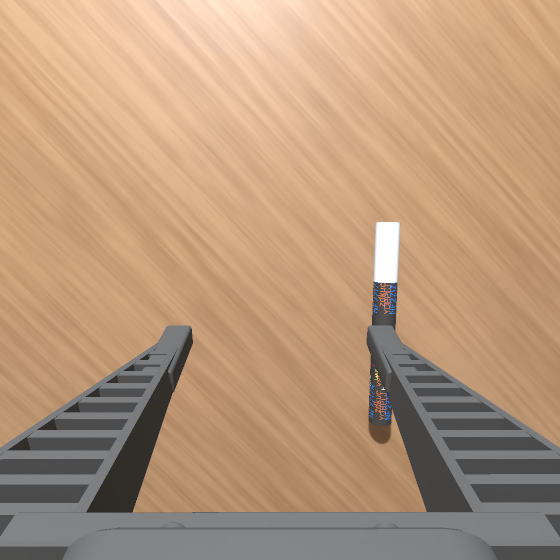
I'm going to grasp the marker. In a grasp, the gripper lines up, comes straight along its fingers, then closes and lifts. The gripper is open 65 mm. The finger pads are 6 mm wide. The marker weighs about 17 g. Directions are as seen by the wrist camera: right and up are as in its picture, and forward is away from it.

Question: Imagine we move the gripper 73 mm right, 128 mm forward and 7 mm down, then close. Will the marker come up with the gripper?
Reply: Yes
